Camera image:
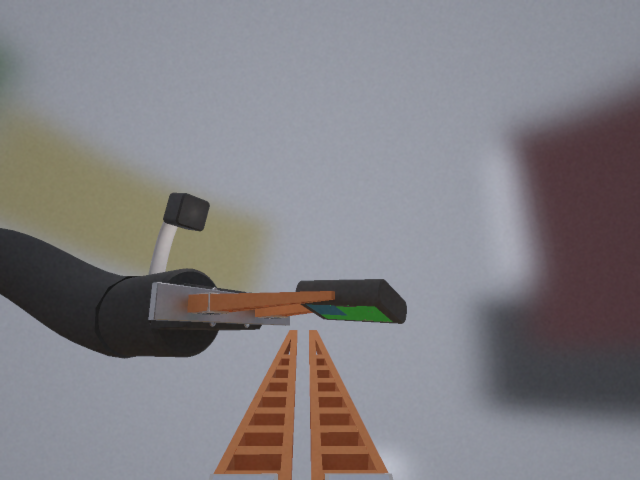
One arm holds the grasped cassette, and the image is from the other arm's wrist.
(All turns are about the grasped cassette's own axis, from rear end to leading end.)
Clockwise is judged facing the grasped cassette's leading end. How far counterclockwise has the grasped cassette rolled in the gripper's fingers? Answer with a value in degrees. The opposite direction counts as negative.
-17
